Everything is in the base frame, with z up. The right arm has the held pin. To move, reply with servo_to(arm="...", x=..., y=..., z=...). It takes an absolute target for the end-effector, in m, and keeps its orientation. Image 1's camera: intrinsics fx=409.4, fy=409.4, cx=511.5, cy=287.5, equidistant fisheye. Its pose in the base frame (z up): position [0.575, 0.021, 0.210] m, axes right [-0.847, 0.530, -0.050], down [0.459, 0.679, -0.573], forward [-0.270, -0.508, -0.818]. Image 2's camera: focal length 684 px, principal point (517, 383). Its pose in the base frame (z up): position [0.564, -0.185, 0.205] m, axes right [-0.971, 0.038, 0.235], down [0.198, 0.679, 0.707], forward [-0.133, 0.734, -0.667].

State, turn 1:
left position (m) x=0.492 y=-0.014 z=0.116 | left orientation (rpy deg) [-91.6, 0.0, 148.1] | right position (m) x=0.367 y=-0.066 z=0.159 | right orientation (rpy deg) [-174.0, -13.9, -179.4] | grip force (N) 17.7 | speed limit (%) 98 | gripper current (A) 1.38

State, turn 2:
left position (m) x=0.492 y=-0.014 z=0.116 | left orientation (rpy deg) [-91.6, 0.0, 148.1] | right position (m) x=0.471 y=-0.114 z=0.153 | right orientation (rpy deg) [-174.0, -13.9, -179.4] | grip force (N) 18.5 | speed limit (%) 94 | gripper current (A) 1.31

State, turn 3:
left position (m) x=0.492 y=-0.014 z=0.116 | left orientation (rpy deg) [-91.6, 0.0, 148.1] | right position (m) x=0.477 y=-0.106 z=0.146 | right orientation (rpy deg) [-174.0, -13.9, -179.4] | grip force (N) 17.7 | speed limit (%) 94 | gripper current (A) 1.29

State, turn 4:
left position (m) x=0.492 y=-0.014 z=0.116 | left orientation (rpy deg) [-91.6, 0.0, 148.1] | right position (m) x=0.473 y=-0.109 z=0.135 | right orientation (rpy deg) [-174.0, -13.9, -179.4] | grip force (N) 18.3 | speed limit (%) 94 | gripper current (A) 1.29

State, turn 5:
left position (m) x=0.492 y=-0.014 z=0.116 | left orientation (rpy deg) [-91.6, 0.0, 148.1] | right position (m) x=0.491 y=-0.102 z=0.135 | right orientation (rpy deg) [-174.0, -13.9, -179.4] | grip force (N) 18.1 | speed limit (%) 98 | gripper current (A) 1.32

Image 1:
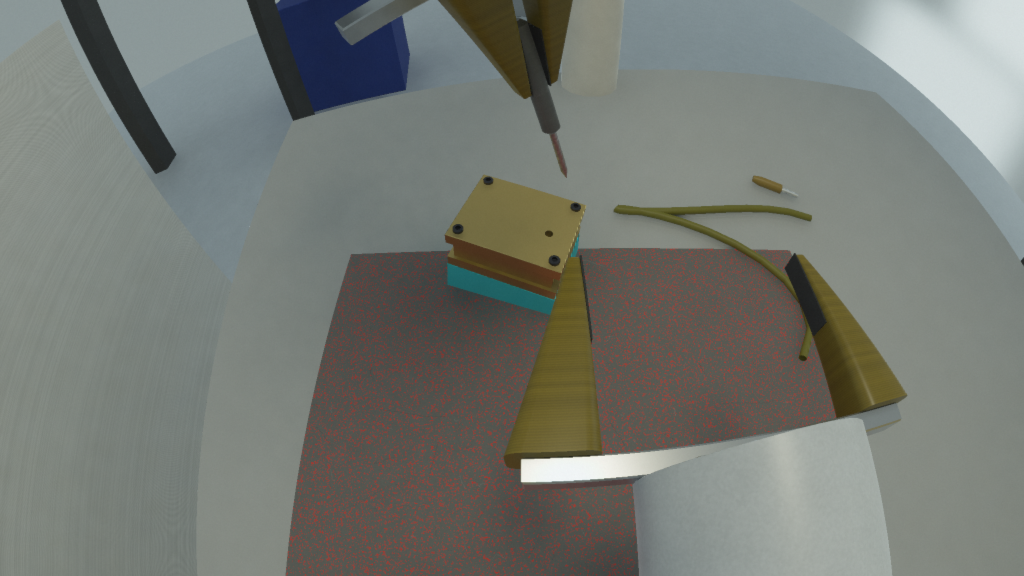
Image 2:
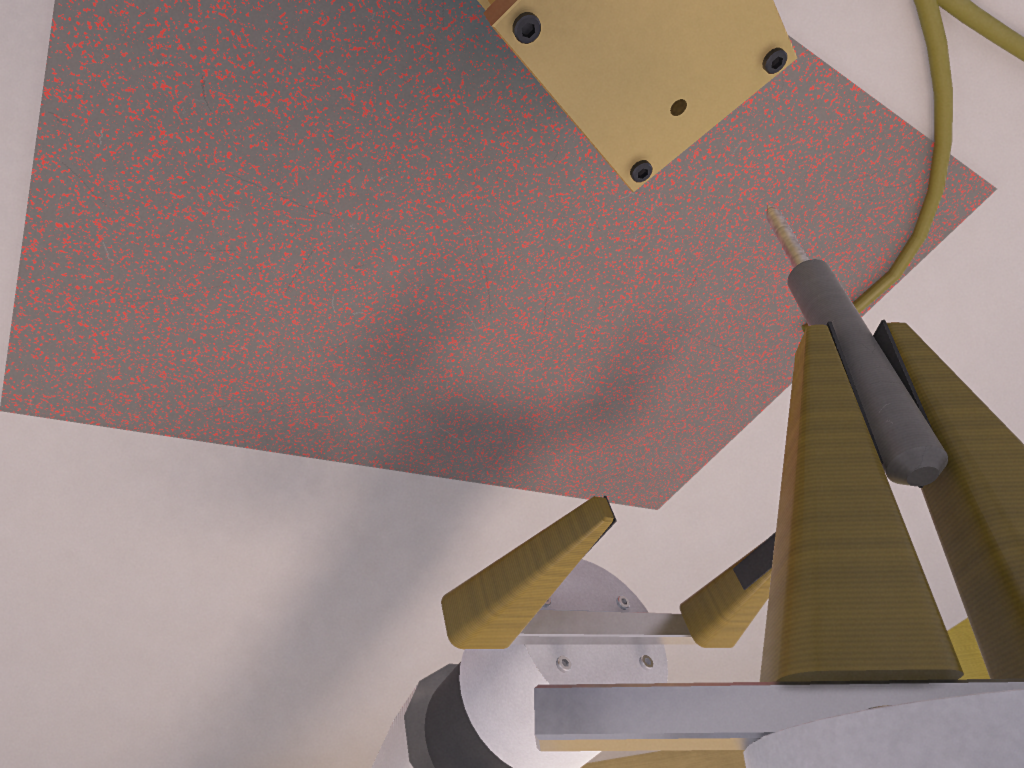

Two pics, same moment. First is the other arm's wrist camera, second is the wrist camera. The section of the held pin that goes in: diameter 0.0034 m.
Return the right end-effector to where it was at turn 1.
servo_to(arm="right", x=0.367, y=-0.066, z=0.159)
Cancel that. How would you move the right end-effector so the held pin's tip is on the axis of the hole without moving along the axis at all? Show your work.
Now at x=0.491 y=-0.102 z=0.135
Move by x=0.003 y=-0.002 z=0.000
x: 0.491 + 0.003 = 0.494
y: -0.102 - 0.002 = -0.104
z: 0.135 + 0.000 = 0.135
=> servo_to(arm="right", x=0.494, y=-0.104, z=0.135)
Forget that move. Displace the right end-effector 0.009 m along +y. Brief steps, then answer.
Now at x=0.491 y=-0.102 z=0.135
Move by x=0.000 y=0.009 z=0.000
x: 0.491 + 0.000 = 0.491
y: -0.102 + 0.009 = -0.093
z: 0.135 + 0.000 = 0.135
=> servo_to(arm="right", x=0.491, y=-0.093, z=0.135)
